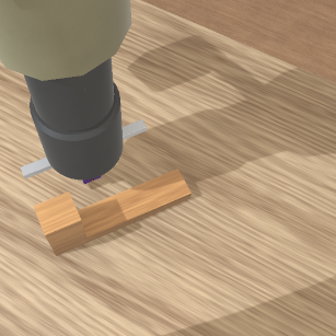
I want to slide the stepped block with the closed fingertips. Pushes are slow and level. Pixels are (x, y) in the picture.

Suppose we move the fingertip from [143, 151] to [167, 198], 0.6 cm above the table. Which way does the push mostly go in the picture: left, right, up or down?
down

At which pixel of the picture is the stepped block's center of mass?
[94, 216]

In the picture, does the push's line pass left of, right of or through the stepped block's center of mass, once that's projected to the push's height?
Right of it

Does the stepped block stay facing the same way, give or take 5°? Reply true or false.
false
